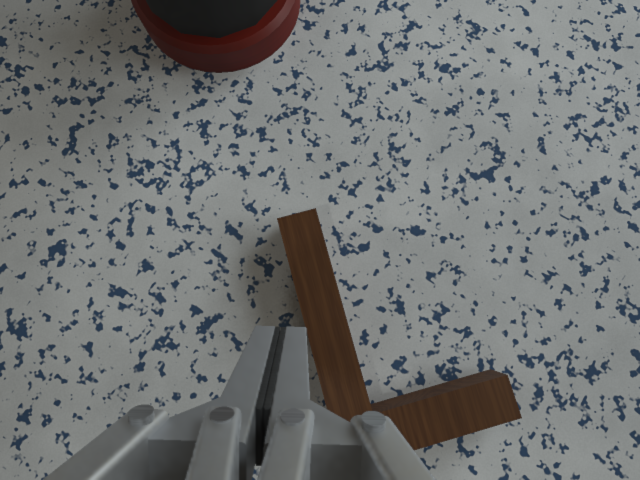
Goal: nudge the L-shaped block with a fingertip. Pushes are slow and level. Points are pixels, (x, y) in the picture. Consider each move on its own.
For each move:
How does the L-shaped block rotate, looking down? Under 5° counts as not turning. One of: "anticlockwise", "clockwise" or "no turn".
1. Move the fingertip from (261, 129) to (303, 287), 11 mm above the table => anticlockwise
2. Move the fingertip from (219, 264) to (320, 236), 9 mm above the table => clockwise
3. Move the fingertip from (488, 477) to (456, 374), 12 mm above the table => anticlockwise
